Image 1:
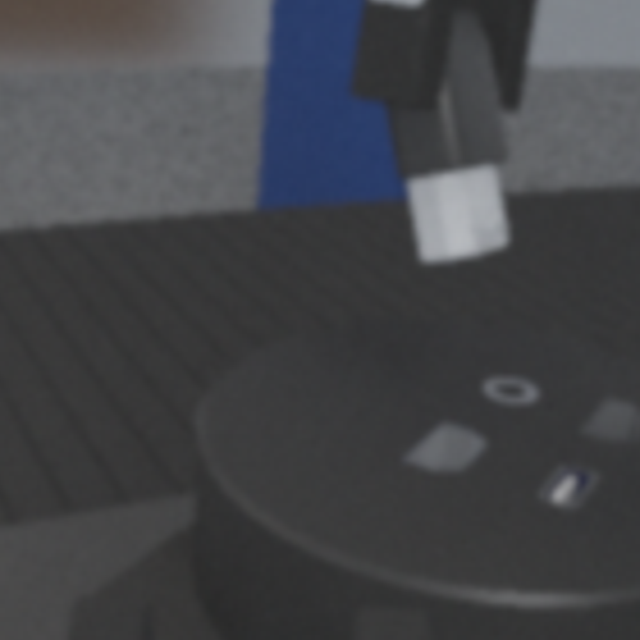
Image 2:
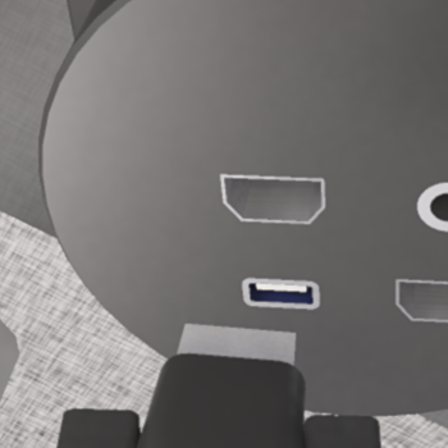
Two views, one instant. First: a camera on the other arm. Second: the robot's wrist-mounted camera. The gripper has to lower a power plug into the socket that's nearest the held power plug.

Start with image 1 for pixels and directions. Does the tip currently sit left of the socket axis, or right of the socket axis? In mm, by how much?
Left, 1.0 mm
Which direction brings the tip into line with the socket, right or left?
Right
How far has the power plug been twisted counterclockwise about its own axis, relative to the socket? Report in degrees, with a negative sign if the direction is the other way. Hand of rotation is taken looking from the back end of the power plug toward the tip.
-5.9
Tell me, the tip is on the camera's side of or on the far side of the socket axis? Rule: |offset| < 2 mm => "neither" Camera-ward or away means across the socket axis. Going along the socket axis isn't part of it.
neither
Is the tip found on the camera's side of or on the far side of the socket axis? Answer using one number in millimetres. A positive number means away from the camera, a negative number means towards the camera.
0.4
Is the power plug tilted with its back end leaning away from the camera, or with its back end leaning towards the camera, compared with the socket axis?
Away
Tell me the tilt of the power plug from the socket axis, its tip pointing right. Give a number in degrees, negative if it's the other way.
17.3
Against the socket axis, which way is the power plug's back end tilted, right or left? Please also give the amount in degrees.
Left, 17.3°
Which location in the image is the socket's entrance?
(449, 449)
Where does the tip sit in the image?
(469, 251)
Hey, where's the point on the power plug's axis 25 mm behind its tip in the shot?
(444, 109)
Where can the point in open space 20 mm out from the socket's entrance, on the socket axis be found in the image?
(462, 350)
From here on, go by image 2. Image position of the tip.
(238, 354)
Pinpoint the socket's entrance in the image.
(273, 199)
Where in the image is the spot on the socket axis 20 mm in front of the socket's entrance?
(257, 276)
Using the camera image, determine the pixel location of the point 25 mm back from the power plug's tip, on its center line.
(224, 440)
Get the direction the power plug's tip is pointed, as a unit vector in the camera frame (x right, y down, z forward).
[0.00, -0.28, 0.96]
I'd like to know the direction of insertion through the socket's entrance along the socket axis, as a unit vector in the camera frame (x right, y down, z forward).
[0.10, -0.60, 0.79]
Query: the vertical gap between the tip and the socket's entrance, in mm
38.5 mm
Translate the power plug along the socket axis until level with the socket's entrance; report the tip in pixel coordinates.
(273, 195)
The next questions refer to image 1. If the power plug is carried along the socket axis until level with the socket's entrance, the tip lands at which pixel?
(444, 447)
